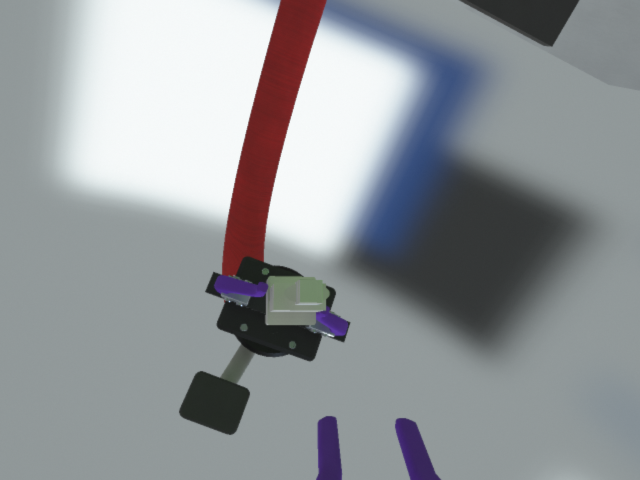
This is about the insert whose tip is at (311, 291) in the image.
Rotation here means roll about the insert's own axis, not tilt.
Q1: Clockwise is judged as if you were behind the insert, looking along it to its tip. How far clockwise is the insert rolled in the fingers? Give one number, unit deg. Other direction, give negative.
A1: +19
